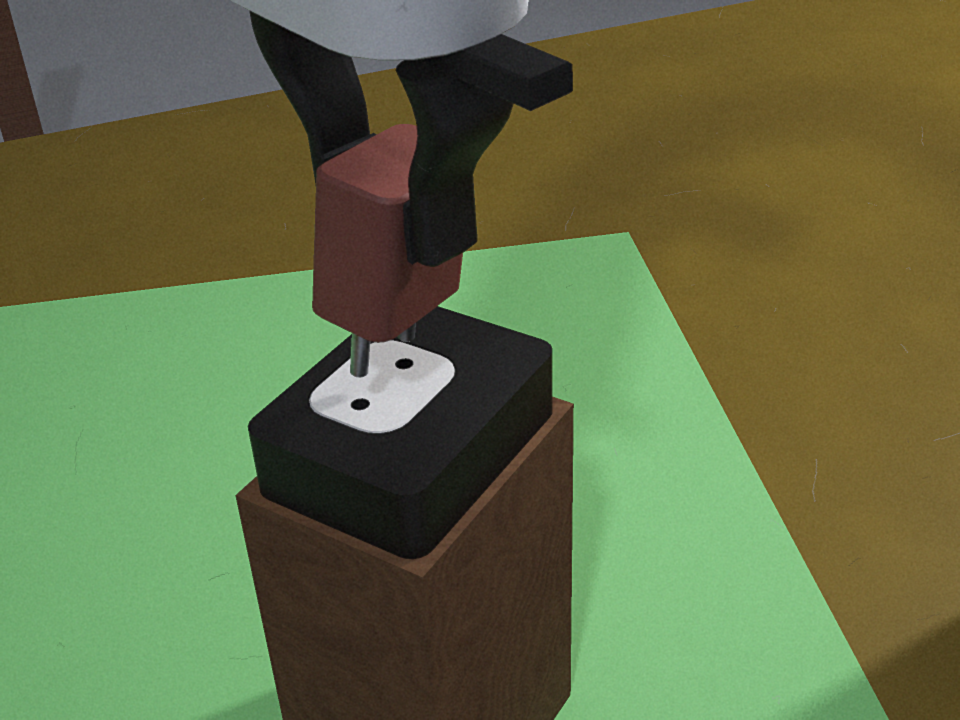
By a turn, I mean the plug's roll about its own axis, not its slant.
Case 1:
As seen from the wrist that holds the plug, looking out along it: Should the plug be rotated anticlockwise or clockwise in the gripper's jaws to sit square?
Clockwise

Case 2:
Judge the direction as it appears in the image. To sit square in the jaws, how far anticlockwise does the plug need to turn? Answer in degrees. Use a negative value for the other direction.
-17.1

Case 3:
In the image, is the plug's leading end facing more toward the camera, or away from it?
Away

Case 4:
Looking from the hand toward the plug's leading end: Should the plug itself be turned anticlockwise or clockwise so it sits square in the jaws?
Clockwise
